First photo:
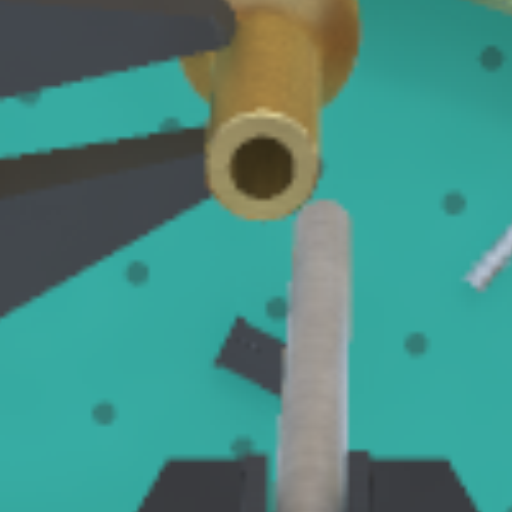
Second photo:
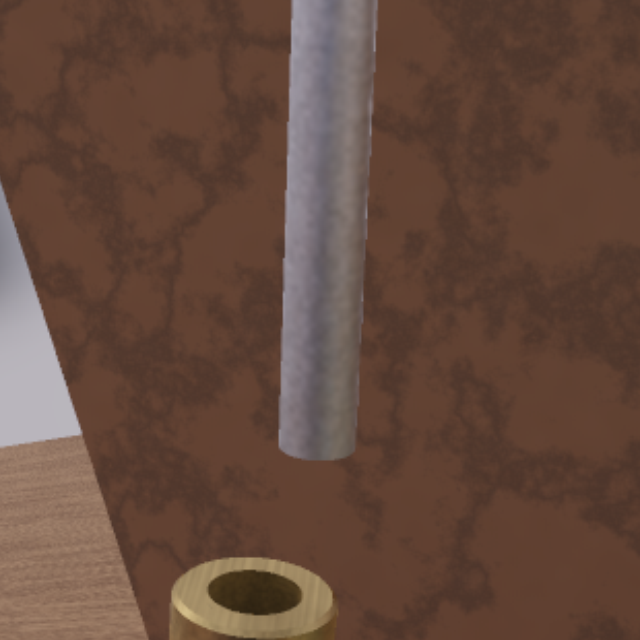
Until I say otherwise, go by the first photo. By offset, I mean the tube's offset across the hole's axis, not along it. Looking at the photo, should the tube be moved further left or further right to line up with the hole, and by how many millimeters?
Further left, 6 mm
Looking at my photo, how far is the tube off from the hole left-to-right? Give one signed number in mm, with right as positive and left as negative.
+6 mm
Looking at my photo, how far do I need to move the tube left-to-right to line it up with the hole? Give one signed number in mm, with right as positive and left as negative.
-6 mm
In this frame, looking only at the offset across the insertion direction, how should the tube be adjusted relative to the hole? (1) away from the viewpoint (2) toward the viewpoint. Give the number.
2
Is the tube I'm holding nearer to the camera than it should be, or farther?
It's farther than it should be.
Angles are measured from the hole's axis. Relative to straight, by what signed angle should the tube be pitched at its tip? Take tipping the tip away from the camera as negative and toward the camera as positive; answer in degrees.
+2°
